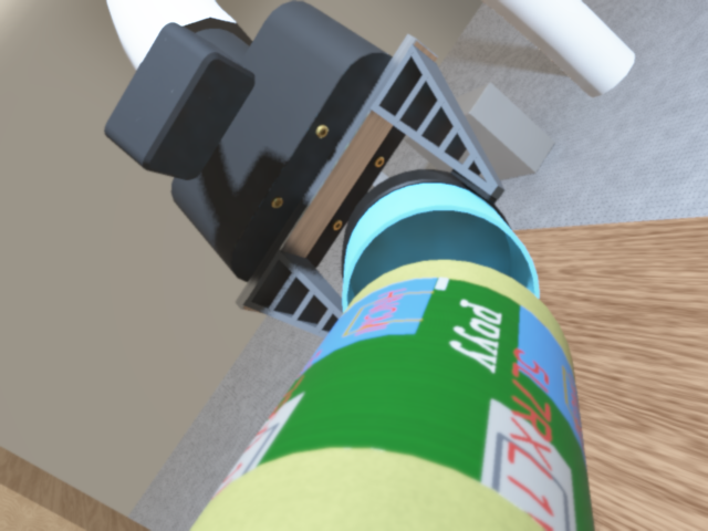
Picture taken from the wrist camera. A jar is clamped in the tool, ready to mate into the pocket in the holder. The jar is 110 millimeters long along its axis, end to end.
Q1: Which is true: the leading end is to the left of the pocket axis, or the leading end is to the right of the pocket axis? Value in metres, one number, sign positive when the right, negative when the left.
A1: -0.0034
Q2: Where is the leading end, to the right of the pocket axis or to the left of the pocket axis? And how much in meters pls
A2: Left, 0.0034 m
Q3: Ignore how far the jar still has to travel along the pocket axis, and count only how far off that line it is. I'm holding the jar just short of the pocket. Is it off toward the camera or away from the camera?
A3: It's off toward the camera.
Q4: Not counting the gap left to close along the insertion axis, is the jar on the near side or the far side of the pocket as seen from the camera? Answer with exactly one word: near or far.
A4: near
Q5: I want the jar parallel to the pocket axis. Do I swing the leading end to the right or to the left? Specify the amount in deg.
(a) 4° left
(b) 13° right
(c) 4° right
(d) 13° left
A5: d
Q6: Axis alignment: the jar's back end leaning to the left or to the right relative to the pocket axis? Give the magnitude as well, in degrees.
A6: Left, 13°
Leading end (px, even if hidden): [448, 372]
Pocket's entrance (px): [440, 301]
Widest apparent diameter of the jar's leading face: 226 px
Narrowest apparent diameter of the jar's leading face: 199 px
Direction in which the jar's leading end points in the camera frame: [0.24, -0.29, 0.93]
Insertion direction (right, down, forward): [0.01, -0.29, 0.96]
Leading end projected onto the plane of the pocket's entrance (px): [424, 284]
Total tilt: 13°
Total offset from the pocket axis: 0.0078 m
